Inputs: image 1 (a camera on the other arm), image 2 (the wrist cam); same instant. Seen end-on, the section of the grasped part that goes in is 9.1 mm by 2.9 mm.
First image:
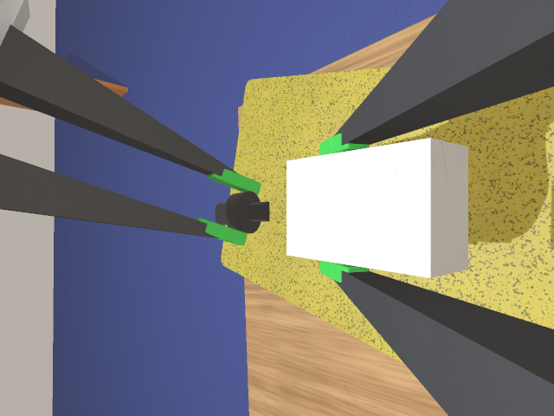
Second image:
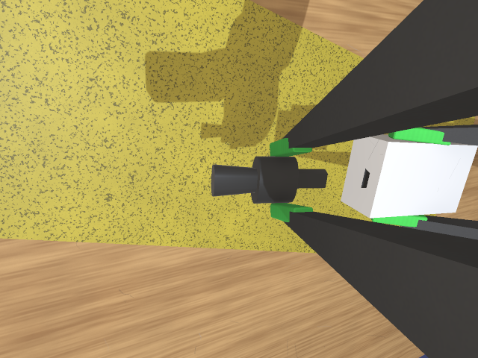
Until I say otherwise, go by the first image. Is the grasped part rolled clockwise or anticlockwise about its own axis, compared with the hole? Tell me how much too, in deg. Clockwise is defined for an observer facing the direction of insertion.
0°
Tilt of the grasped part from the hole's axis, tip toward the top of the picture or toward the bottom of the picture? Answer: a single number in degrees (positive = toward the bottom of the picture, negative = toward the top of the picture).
-2
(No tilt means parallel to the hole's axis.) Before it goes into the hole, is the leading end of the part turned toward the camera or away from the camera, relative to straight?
toward
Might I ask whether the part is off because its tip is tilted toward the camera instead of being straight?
Yes
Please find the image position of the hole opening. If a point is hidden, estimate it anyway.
(301, 212)
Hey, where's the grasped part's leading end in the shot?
(267, 211)
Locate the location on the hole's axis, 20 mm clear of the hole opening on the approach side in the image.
(271, 211)
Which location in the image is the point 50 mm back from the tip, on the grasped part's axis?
(222, 213)
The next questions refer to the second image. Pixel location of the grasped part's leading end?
(325, 179)
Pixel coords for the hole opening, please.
(365, 179)
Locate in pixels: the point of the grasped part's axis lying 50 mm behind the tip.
(215, 180)
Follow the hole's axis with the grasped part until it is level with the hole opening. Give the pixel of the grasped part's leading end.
(365, 179)
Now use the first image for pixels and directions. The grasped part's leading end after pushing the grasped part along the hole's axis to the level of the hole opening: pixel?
(301, 211)
